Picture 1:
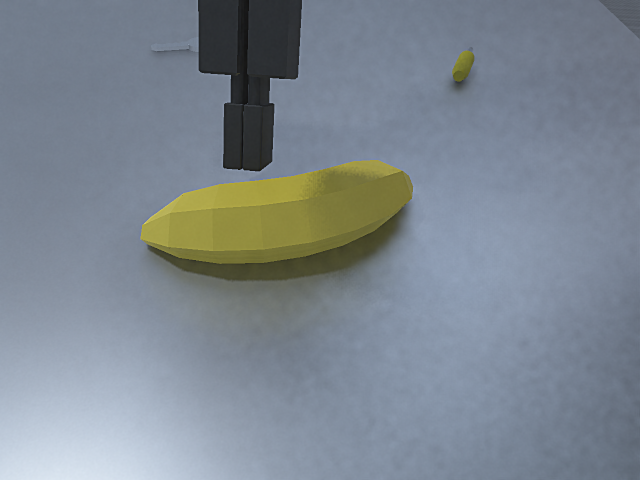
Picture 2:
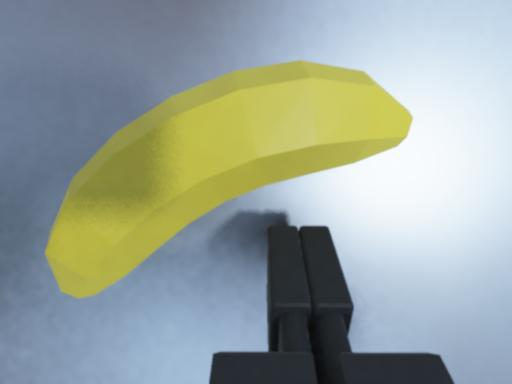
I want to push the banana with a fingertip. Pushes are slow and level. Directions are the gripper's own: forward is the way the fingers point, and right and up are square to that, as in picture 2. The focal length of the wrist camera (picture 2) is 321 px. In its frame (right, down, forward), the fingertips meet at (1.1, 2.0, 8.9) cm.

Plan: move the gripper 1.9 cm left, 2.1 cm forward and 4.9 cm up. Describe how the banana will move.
It slides, and turns counterclockwise by about 45° (seen from above).

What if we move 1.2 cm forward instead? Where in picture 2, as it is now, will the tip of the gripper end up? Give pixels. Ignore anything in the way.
(291, 236)

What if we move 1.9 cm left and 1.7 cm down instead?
(231, 304)

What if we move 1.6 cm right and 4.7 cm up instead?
(387, 89)
